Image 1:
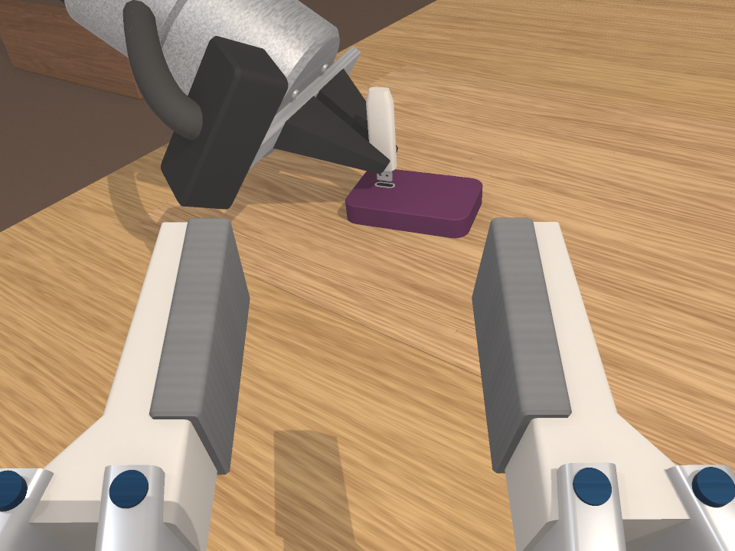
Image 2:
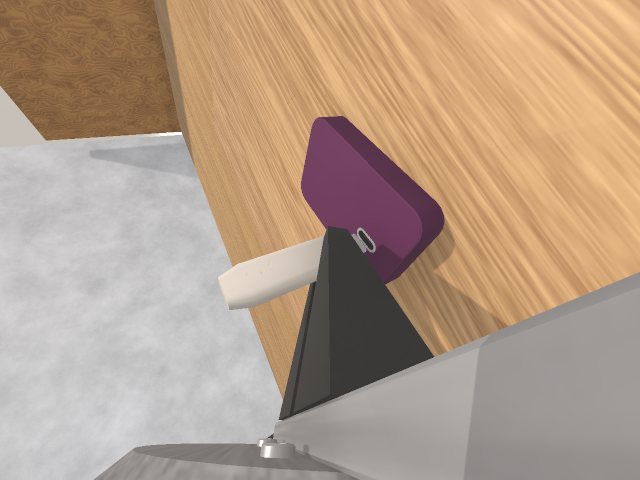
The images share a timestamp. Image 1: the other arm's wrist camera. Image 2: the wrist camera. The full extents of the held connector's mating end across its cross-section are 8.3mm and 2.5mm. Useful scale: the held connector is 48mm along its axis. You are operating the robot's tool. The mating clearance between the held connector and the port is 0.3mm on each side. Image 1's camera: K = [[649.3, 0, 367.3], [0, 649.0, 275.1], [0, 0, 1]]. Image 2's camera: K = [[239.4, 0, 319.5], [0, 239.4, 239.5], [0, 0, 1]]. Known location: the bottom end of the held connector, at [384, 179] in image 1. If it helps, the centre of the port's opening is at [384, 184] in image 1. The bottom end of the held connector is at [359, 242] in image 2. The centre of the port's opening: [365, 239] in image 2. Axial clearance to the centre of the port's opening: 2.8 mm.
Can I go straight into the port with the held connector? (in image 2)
Yes. It's lined up and straight, so push it straight in.
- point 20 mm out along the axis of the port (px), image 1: [382, 149]
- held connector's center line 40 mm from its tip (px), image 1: [379, 105]
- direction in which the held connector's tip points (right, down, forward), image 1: [0.07, 0.79, 0.61]
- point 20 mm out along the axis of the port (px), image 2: [320, 257]
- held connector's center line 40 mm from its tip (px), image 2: [252, 282]
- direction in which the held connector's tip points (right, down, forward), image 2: [0.84, -0.28, 0.46]
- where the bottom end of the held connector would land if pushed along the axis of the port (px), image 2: [365, 240]
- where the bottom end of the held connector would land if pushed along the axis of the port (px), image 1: [385, 184]
